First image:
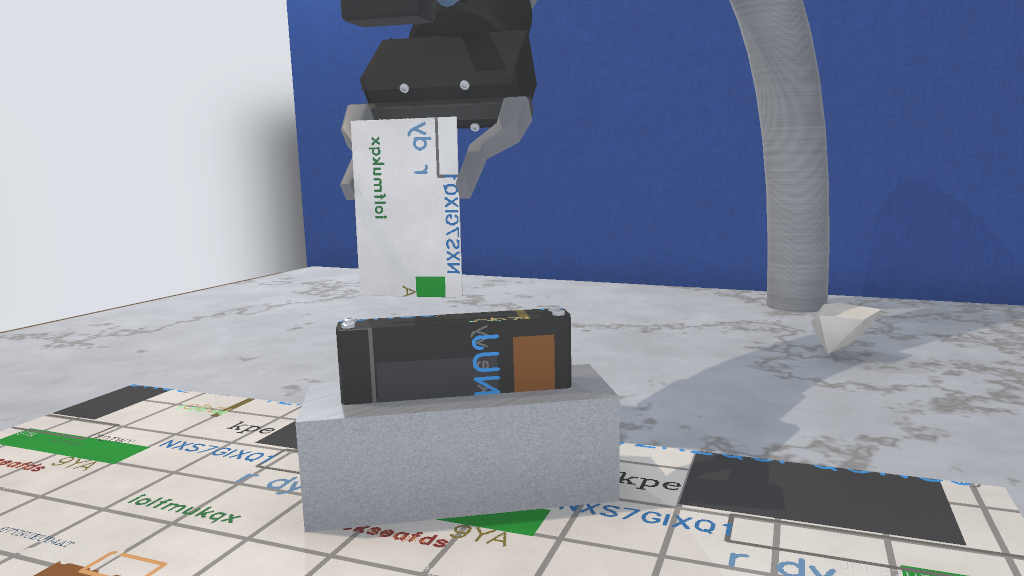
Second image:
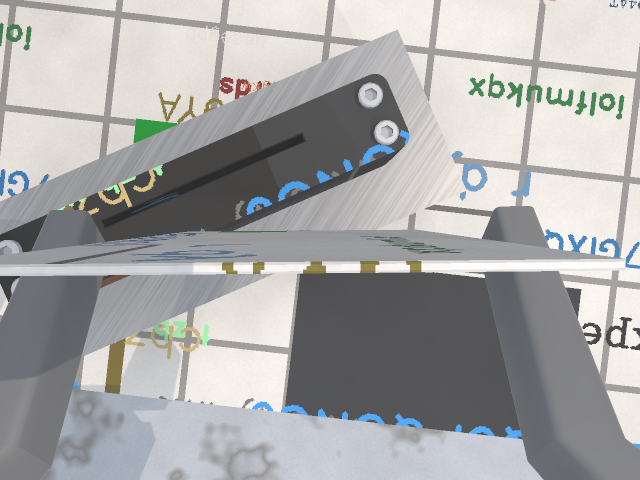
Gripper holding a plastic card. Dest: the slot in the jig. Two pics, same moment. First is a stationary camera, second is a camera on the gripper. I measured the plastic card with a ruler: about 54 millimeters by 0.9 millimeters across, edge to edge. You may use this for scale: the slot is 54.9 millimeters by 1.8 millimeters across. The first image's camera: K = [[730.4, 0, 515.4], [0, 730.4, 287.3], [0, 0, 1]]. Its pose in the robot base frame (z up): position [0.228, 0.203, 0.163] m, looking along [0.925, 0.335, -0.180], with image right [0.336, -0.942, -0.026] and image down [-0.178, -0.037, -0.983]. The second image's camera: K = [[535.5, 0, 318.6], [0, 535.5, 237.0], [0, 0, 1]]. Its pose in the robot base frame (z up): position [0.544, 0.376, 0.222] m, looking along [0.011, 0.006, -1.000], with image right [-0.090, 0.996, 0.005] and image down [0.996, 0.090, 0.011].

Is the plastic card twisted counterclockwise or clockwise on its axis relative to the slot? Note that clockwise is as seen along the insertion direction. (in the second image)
clockwise

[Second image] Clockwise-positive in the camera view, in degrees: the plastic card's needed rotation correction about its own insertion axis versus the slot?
-23°

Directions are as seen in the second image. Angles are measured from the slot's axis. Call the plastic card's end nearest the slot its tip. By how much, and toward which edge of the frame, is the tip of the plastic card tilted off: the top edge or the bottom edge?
2° toward the top edge

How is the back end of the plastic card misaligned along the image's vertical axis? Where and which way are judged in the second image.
Tilted down

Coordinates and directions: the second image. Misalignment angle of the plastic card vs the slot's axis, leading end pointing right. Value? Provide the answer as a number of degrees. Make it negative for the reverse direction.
0

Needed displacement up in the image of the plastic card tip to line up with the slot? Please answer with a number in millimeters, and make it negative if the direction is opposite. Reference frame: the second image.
13

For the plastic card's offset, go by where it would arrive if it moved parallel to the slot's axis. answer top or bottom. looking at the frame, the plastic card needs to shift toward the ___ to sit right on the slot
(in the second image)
top

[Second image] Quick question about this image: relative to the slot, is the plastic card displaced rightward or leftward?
It's displaced rightward.
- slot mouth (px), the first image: [450, 319]
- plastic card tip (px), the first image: [410, 296]
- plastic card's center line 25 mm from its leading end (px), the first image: [408, 246]
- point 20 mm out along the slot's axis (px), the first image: [448, 277]
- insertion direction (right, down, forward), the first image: [0.03, 0.98, 0.18]
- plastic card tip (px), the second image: [302, 232]
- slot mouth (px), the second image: [203, 180]
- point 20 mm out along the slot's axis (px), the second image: [183, 171]
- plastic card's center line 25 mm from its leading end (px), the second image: [299, 236]
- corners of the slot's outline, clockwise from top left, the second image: [103, 219], [299, 134], [302, 141], [106, 226]
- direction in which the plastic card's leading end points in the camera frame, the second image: [-0.01, -0.04, 1.00]
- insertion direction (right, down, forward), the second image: [-0.01, -0.01, 1.00]
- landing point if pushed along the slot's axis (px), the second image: [303, 232]
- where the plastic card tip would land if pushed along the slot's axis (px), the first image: [411, 312]
